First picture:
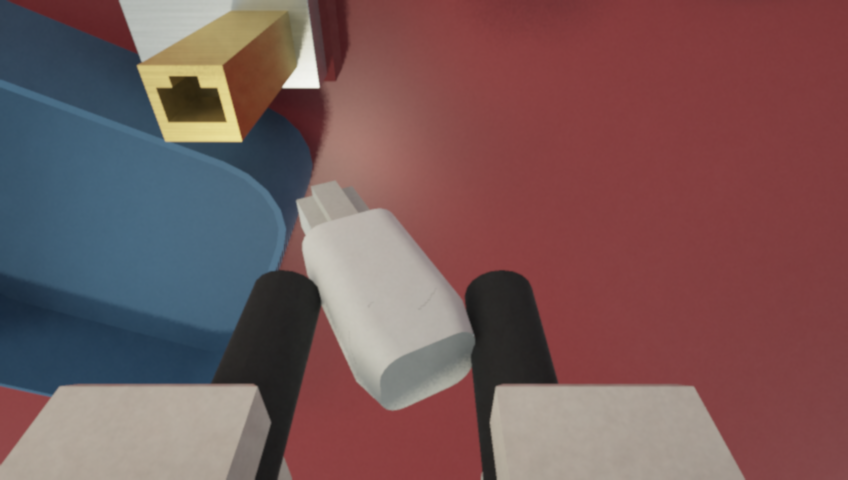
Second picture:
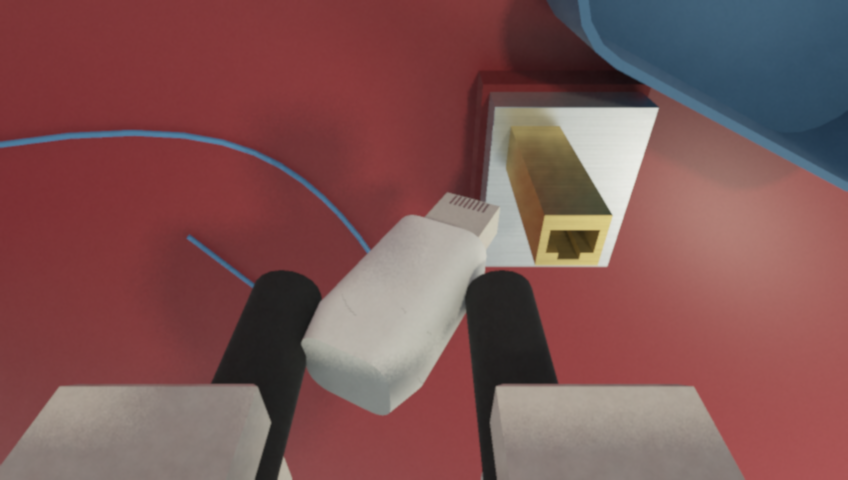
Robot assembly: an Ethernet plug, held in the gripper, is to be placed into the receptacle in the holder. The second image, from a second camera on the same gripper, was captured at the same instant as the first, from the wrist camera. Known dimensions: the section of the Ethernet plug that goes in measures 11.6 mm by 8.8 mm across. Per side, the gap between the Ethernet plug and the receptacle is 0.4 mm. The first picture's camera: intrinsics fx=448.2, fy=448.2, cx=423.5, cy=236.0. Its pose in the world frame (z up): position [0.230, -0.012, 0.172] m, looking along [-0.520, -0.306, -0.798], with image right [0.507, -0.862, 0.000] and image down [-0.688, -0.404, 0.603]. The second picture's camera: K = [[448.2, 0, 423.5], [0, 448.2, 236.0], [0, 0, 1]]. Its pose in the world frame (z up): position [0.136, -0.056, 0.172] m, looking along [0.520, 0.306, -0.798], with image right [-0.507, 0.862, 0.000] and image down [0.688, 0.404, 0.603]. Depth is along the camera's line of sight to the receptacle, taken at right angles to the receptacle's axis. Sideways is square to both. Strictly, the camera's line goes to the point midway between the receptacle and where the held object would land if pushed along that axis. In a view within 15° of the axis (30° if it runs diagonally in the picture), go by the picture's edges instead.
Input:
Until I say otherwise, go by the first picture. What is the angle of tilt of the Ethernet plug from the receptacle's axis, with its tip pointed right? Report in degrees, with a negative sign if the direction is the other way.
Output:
-21

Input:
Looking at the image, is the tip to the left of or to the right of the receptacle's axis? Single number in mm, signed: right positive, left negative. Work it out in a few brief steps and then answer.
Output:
Tip at (326, 205), receptacle at (192, 105)
Gap along the axis ≈ 11.7 mm
Pushed straight in, it lands at (335, 177)
Its miss has a component of 159.3 px right
Scale that way ≈ 5.0 px/mm
Offset = 159.3 / 5.0 = 31.9 mm
Answer: +31.9
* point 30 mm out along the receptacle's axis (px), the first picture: (110, 178)
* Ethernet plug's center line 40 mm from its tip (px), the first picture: (411, 342)
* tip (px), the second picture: (472, 212)
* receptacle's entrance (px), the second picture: (572, 241)
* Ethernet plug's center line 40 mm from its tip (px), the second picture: (367, 348)
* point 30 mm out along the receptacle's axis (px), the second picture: (612, 334)
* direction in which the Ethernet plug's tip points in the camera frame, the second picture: [0.46, -0.53, 0.71]
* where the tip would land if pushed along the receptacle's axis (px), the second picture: (468, 183)

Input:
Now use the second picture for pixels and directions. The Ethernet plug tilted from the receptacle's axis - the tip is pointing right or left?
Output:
right

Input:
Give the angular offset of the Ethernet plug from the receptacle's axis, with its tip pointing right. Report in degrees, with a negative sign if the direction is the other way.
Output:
+25

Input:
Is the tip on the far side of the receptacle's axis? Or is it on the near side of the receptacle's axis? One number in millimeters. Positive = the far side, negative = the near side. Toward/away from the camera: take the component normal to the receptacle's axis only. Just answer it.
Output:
-25.7
